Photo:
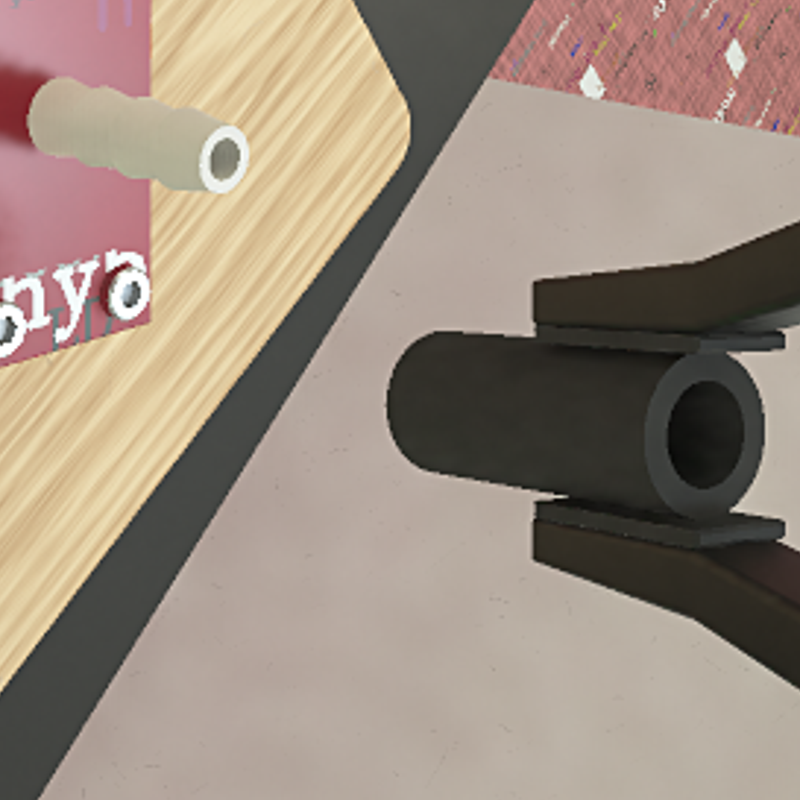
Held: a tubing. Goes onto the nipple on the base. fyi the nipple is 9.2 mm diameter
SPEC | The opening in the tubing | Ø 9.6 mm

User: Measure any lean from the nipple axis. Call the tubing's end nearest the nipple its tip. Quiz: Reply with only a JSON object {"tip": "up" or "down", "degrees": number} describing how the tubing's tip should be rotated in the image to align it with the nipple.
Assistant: {"tip": "up", "degrees": 9}

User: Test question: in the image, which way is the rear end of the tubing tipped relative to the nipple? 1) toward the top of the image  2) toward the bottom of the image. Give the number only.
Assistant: 1

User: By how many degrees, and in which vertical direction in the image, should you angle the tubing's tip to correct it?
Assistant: 9° up

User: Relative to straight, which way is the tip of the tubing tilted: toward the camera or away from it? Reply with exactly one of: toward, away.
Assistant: away

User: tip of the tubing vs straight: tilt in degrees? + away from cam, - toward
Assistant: +16°

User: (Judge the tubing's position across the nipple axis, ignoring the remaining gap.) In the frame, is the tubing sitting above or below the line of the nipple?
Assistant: Below

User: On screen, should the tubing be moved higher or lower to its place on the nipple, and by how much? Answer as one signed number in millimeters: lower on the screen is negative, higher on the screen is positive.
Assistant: +18 mm

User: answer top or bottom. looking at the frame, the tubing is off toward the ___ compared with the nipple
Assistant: bottom

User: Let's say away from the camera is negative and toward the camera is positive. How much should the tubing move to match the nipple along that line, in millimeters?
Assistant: +20 mm
